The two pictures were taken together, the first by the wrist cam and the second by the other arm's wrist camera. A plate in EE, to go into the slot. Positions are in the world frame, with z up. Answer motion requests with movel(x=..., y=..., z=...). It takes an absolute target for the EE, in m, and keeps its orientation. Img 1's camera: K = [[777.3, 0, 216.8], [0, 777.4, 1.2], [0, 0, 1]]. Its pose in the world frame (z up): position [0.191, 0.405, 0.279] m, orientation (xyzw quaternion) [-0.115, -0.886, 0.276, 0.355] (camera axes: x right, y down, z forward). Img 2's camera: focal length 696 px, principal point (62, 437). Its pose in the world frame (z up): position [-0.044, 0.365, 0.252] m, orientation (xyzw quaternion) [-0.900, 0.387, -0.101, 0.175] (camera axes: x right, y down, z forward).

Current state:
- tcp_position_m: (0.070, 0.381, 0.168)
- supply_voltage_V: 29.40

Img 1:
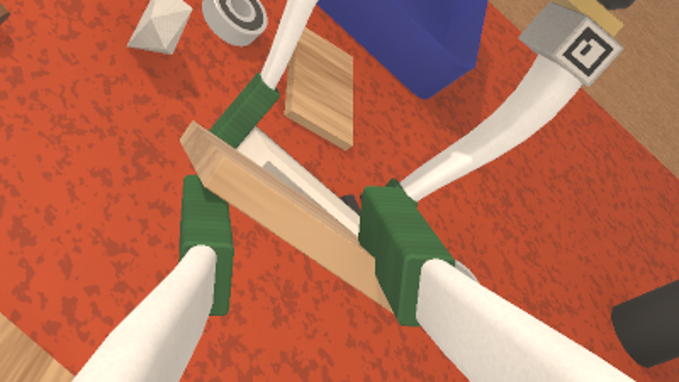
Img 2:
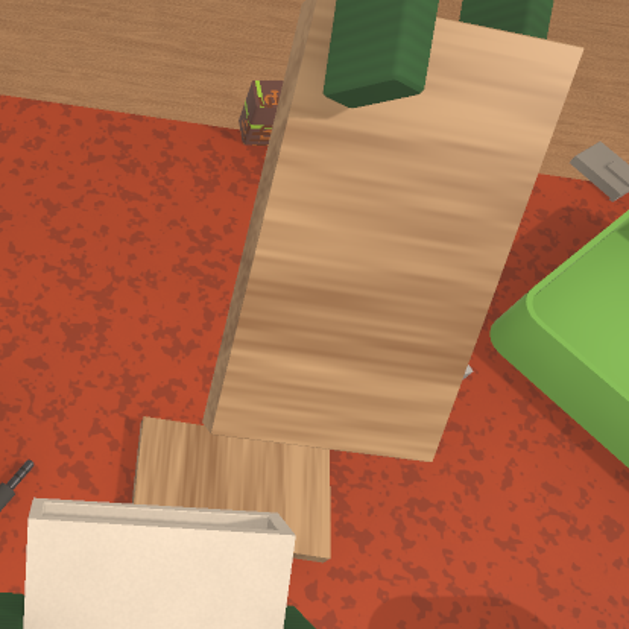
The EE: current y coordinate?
0.381
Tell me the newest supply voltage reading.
29.40 V
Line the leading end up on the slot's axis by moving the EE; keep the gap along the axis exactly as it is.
movel(x=0.051, y=0.404, z=0.166)
